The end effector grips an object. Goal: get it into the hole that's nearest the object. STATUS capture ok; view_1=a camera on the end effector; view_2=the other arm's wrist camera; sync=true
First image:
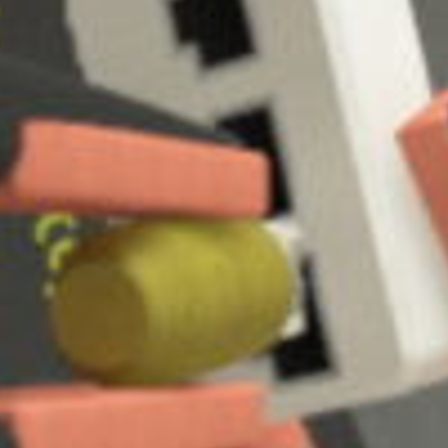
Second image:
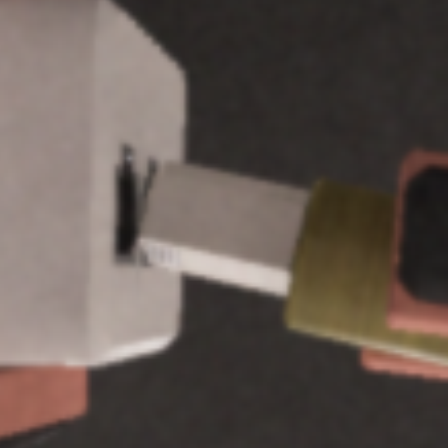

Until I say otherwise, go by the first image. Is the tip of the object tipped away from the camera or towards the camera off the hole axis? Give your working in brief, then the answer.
If it were straight, the object would be seen about 30° from end-on
It's seen about 19° from end-on
Its rear end leans 30 - 19 = 11° towards the camera, so its tip points away from the camera
Answer: away
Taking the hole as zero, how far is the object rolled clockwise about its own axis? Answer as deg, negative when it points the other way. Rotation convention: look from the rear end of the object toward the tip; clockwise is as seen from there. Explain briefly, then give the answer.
Across its tip, its midline runs from (270, 223) to (275, 330)
Matched to the hole, that would run from (260, 225) to (285, 329)
So it's rolled about 12° clockwise
Answer: +12
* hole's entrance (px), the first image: (292, 323)
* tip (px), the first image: (272, 277)
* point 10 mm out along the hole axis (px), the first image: (246, 334)
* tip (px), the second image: (150, 218)
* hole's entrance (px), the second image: (125, 217)
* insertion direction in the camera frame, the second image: [-0.99, -0.02, 0.12]
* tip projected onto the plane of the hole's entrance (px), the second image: (134, 218)
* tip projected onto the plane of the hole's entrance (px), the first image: (280, 275)
